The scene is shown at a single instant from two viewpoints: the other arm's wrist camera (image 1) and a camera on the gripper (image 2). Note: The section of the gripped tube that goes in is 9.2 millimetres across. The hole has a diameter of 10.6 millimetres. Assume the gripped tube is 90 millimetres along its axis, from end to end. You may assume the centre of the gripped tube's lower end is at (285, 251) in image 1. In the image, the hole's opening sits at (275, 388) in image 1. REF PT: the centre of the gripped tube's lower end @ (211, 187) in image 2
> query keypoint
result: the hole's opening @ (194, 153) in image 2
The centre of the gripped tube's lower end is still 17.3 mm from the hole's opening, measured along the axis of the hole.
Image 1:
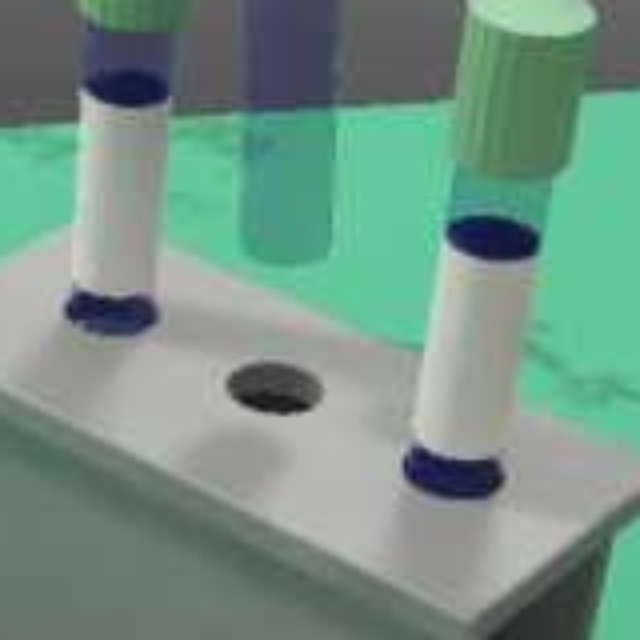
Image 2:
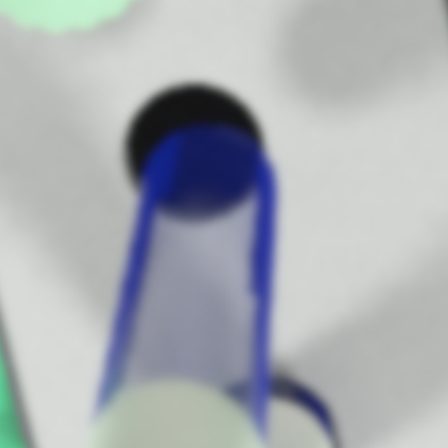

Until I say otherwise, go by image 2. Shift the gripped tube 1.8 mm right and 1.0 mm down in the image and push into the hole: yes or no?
No. That move goes the wrong way. Swing the gripped tube's tail end 7° up in the image, pivoting on its leading end. Move the gripped tube 1.8 mm left and 1.0 mm down in the image. Then guide it straight in.
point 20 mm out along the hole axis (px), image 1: (295, 219)
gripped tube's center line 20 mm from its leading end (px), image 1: (291, 59)
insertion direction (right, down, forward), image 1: [-0.05, 0.80, 0.60]
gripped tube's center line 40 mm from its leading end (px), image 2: (178, 431)
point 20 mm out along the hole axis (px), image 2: (182, 209)
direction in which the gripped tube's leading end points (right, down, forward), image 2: [0.06, -0.25, 0.97]
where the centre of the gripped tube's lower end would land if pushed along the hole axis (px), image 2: (218, 140)
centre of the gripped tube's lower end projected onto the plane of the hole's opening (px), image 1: (267, 397)
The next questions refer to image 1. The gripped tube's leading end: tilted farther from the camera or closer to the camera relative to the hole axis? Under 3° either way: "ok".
closer
